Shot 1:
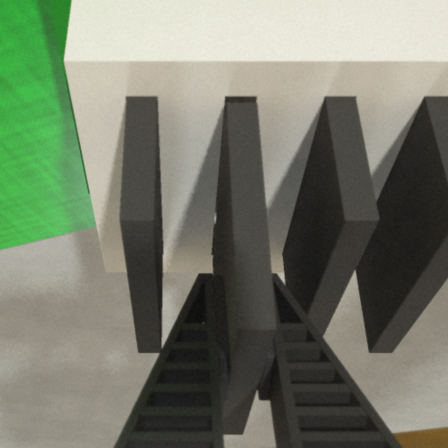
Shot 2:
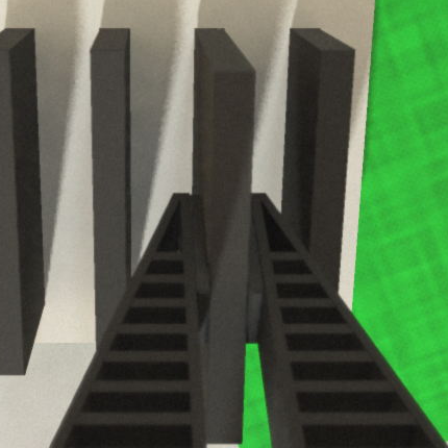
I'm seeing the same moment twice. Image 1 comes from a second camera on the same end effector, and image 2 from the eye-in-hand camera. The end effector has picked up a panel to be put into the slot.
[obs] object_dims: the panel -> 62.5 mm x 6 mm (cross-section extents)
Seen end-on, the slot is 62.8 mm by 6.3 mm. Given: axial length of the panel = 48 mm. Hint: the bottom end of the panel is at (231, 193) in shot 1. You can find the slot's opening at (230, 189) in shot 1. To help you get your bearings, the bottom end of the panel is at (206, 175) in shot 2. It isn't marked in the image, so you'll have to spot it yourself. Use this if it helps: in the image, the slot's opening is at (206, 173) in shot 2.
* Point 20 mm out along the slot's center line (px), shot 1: (234, 262)
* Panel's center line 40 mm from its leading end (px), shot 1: (239, 354)
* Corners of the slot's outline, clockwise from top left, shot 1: (224, 96), (257, 96), (234, 255), (211, 255)
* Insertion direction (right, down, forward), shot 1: [0.00, -0.85, 0.53]
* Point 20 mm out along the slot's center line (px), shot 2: (214, 205)
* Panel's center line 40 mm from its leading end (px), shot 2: (224, 250)
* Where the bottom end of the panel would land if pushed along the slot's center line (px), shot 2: (206, 173)
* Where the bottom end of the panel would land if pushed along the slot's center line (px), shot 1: (230, 189)
